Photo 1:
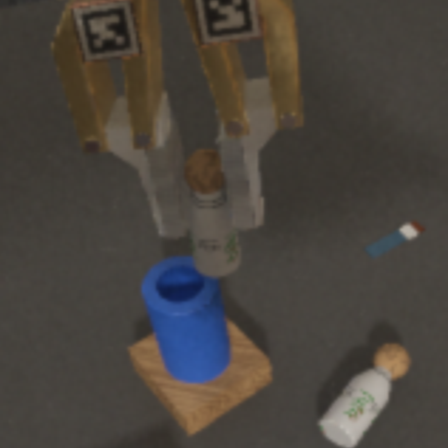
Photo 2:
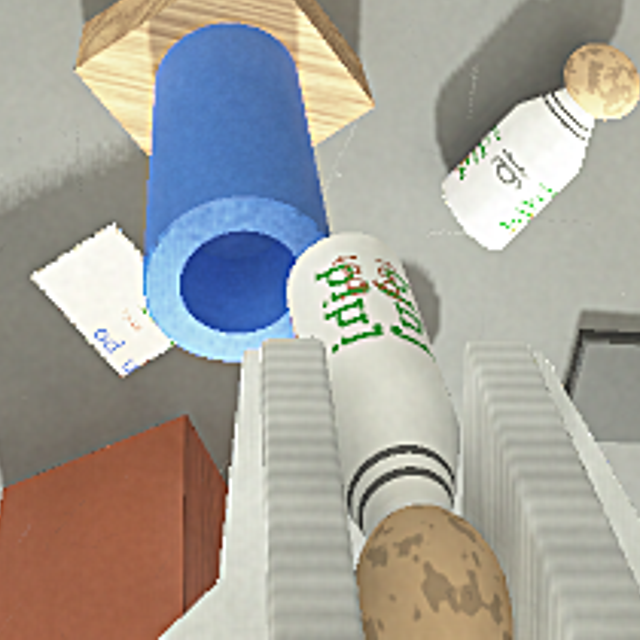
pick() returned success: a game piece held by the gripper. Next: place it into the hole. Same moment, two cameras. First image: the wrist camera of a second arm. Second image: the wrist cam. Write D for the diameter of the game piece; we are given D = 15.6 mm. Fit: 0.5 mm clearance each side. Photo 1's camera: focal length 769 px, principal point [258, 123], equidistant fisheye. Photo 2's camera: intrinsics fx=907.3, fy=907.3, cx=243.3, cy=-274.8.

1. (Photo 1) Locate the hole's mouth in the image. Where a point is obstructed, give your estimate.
[180, 283]
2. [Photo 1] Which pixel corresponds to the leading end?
[217, 262]
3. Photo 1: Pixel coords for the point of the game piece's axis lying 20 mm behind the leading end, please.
[211, 217]
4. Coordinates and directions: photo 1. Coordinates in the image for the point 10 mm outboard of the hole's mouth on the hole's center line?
[175, 264]
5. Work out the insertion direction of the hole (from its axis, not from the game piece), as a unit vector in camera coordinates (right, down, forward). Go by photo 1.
[0.08, 0.78, 0.62]
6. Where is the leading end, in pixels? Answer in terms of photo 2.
[345, 285]
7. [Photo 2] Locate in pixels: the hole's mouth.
[240, 282]
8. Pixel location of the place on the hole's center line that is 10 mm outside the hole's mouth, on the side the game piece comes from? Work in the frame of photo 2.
[245, 348]
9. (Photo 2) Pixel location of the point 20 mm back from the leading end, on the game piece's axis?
[382, 421]
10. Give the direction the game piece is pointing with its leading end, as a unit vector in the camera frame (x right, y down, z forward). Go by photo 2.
[-0.09, -0.13, 0.99]
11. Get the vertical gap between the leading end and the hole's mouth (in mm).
5.3
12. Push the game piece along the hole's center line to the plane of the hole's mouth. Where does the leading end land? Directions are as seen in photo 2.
[339, 253]
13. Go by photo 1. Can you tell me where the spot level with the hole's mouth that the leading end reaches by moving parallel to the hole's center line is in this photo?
[218, 272]
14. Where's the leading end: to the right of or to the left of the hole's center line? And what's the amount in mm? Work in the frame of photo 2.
13.8 mm right
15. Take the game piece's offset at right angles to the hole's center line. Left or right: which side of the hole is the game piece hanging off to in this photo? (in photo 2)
right
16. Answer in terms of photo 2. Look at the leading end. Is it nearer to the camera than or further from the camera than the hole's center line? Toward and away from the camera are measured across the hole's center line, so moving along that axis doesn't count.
Nearer
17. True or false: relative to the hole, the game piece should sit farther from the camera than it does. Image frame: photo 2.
True
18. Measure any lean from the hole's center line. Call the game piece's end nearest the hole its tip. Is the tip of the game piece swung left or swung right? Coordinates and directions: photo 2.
It's swung left.
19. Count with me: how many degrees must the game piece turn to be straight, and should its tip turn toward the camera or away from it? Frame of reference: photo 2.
5 degrees, toward the camera.
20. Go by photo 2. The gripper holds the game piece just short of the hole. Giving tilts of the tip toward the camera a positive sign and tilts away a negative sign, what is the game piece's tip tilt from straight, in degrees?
-5°
